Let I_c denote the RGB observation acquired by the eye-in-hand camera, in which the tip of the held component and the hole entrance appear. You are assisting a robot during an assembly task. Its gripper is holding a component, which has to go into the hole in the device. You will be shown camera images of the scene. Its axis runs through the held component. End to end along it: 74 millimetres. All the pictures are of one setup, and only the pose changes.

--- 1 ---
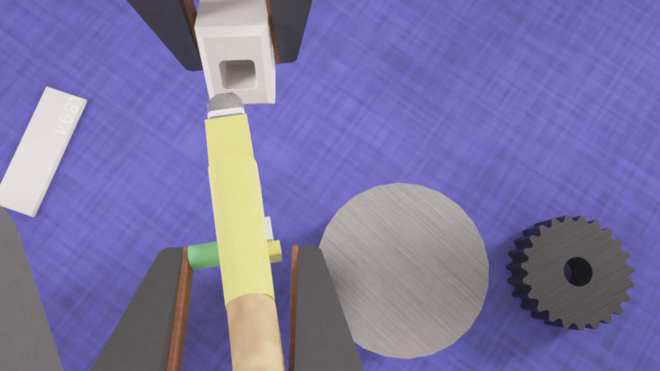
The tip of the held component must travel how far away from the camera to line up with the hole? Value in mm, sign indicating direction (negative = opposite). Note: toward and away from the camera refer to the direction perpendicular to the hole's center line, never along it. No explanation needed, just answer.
-2.8

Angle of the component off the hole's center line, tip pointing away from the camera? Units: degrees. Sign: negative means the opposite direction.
-5

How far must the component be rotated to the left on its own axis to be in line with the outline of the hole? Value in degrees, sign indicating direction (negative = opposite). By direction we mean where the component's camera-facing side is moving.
0

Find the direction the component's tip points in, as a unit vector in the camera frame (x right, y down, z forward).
[-0.20, -0.80, 0.56]

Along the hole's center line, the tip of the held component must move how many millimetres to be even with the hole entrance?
7.0 mm

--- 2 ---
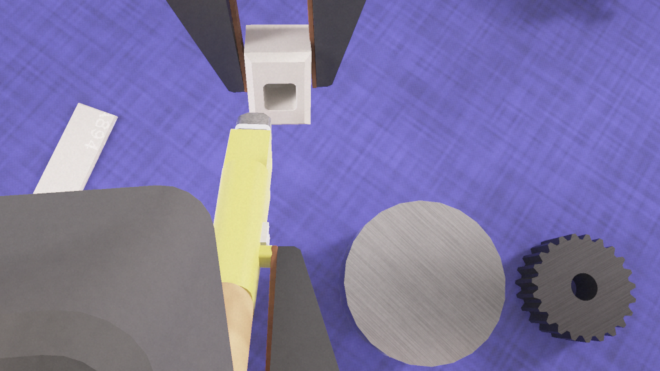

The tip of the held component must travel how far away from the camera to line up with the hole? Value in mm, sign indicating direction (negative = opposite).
-0.6

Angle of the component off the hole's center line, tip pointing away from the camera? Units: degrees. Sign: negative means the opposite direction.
0

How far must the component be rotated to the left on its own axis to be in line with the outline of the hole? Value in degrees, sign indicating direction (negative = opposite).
0

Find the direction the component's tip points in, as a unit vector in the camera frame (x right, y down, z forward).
[-0.01, -0.70, 0.71]

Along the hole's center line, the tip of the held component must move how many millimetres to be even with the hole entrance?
9.2 mm

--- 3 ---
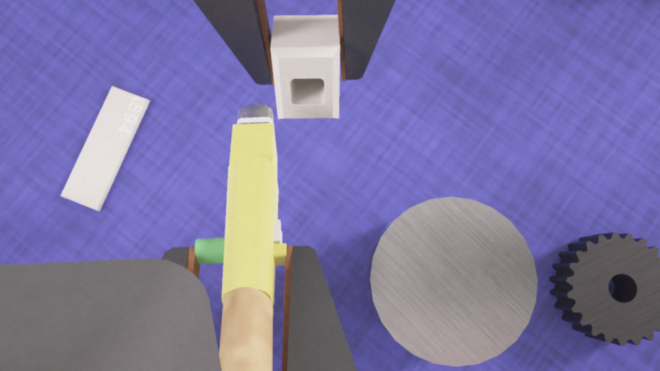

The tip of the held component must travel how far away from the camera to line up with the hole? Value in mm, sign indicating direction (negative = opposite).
-1.6

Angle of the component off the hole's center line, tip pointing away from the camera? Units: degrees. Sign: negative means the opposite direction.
+1

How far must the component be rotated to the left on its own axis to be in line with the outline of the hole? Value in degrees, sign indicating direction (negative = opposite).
0

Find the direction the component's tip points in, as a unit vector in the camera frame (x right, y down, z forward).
[-0.06, -0.75, 0.66]

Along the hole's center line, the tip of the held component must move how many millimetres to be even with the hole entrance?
7.3 mm

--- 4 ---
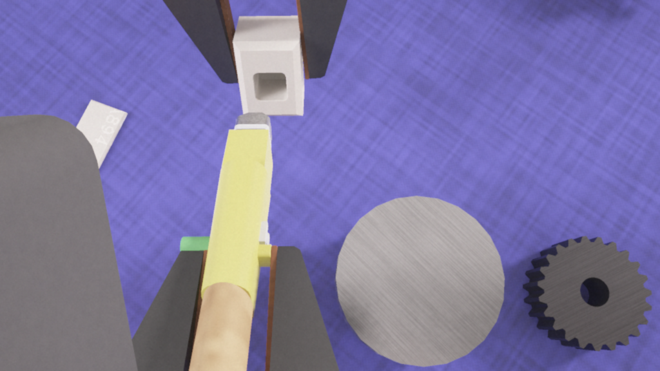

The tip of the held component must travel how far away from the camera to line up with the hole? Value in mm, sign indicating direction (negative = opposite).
-2.8

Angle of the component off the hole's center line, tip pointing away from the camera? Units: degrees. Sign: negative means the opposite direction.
-1

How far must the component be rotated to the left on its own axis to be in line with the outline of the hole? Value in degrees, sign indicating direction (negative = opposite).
0

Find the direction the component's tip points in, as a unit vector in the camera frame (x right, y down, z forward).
[-0.01, -0.70, 0.71]

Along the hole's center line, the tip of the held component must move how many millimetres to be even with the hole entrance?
11.9 mm

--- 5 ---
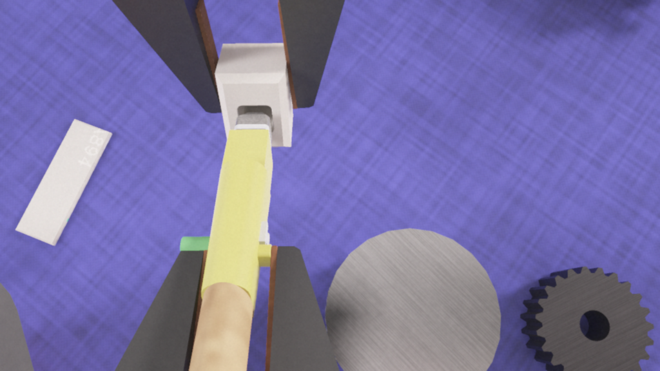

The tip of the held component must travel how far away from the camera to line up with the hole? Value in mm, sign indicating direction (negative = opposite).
0.0

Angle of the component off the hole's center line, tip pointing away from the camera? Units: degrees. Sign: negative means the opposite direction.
0

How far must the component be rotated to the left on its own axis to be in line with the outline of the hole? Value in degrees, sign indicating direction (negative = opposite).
0

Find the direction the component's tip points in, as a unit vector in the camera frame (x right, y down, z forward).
[-0.01, -0.70, 0.71]

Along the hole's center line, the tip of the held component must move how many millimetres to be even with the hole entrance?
0.2 mm

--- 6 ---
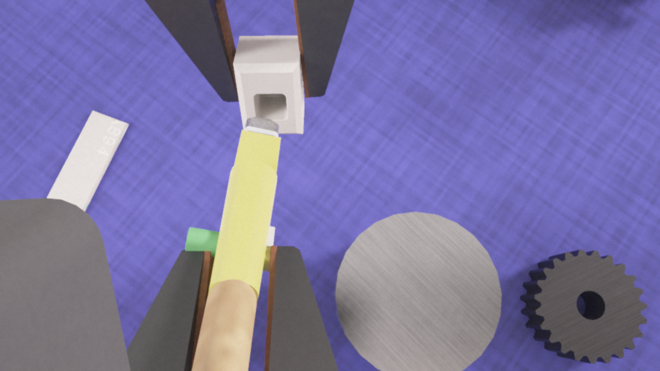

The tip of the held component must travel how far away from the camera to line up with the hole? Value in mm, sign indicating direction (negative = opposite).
+0.7

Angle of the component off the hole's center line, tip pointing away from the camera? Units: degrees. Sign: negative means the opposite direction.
+2

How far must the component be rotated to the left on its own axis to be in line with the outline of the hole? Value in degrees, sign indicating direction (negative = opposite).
+15

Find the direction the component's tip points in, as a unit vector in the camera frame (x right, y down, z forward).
[0.00, -0.67, 0.74]

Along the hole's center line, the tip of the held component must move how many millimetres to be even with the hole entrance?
9.1 mm

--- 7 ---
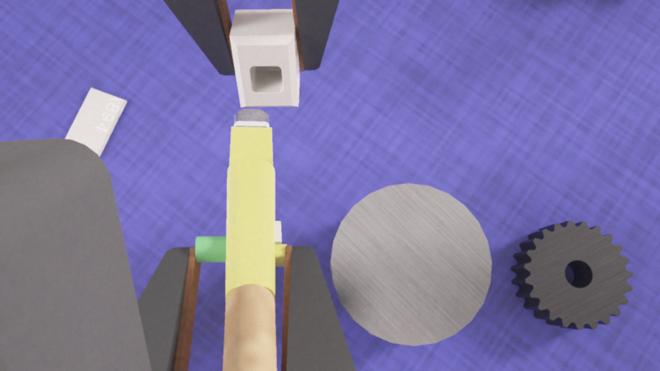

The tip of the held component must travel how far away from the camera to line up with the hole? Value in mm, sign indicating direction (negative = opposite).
+0.3

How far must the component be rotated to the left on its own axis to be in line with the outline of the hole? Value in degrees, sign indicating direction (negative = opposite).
+7

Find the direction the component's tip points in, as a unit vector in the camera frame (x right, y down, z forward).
[-0.10, -0.72, 0.69]

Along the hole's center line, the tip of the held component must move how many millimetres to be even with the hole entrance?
17.2 mm

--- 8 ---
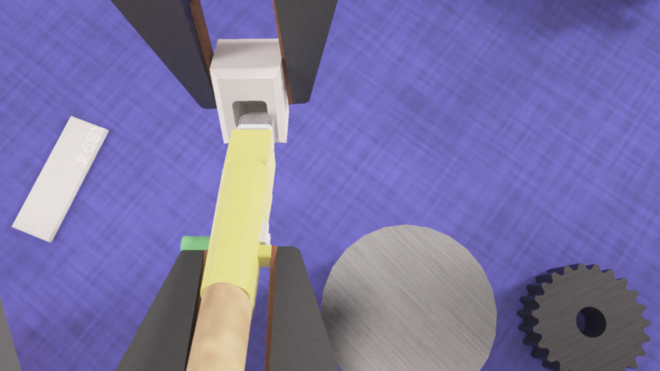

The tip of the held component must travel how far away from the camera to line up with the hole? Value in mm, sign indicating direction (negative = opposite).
-0.4

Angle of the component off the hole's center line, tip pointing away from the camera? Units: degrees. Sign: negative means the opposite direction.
0

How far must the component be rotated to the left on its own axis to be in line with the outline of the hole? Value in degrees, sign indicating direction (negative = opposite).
0

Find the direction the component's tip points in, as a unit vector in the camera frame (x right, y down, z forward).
[0.01, -0.70, 0.71]

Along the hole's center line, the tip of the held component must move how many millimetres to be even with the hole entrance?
0.8 mm
